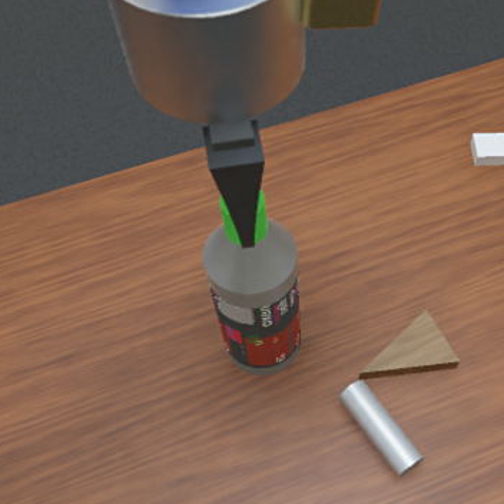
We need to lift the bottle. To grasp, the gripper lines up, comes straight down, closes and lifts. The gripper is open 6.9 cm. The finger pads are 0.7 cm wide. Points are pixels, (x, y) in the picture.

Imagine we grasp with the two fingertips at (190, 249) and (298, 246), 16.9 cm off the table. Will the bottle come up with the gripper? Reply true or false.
false
